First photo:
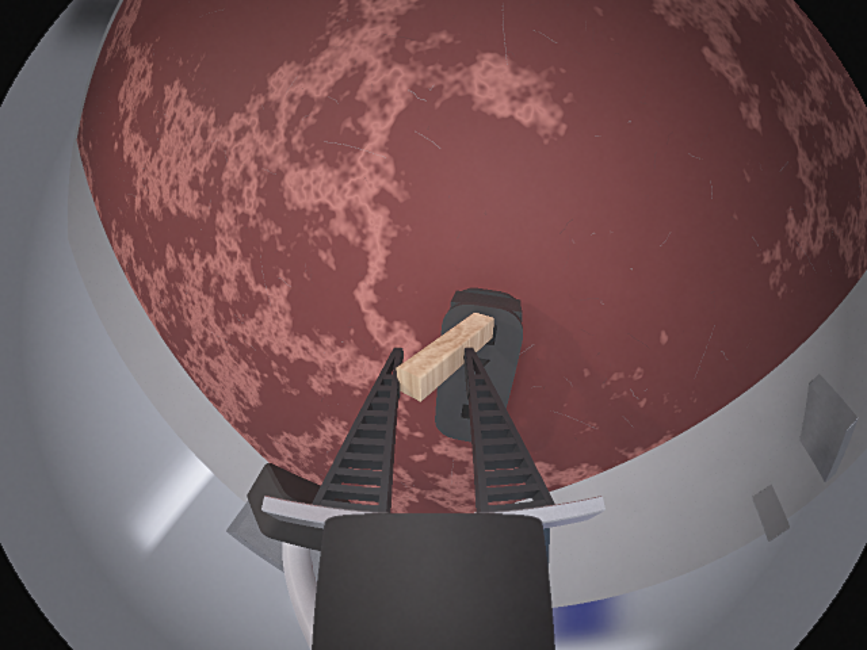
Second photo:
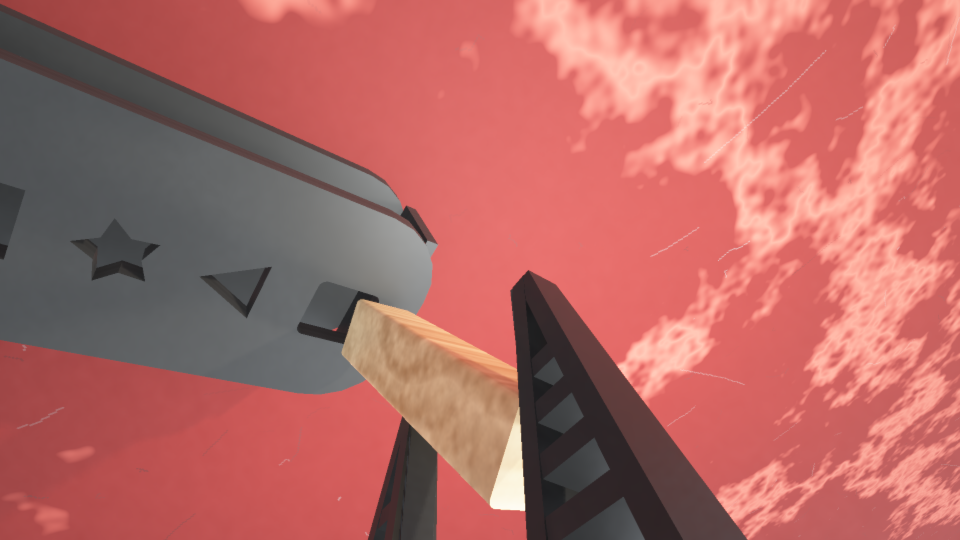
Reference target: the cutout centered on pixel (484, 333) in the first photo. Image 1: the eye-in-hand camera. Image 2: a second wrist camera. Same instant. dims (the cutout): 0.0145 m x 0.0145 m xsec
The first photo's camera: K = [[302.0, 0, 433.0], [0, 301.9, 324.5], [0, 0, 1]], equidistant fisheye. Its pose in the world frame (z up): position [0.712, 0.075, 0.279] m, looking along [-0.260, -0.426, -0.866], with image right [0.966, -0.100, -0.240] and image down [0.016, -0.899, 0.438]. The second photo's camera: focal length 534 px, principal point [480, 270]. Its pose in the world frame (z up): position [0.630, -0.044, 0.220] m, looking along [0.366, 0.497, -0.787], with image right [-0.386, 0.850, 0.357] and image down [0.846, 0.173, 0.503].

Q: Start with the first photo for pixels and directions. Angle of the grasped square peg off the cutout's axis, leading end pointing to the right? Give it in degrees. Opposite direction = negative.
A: 23
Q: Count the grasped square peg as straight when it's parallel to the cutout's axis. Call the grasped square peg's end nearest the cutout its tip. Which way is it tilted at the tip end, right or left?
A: right
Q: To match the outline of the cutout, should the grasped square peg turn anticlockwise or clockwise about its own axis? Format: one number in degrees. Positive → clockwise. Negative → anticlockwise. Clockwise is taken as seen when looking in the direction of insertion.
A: 3
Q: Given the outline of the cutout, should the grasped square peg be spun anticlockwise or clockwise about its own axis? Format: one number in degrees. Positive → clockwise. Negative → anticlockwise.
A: 3
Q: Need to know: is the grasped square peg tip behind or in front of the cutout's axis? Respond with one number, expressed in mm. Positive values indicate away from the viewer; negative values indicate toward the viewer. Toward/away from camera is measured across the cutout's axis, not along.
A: -7.9
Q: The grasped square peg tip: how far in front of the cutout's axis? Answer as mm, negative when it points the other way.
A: 7.9
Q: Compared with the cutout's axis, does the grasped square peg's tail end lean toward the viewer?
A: No
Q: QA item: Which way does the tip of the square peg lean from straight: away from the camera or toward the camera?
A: The tip leans 5° toward the camera.
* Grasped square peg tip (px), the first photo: [483, 325]
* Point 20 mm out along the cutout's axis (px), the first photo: [480, 350]
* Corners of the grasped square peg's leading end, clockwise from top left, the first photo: [473, 312], [494, 318], [492, 338], [472, 332]
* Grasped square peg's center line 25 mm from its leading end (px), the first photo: [459, 344]
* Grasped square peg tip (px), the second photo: [377, 333]
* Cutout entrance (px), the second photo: [338, 314]
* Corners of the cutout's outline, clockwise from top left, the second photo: [322, 279], [381, 297], [353, 346], [294, 332]
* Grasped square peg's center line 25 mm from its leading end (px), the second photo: [420, 365]
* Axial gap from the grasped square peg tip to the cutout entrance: 5.3 mm
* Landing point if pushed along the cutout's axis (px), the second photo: [372, 319]
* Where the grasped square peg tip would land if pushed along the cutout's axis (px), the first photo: [483, 321]
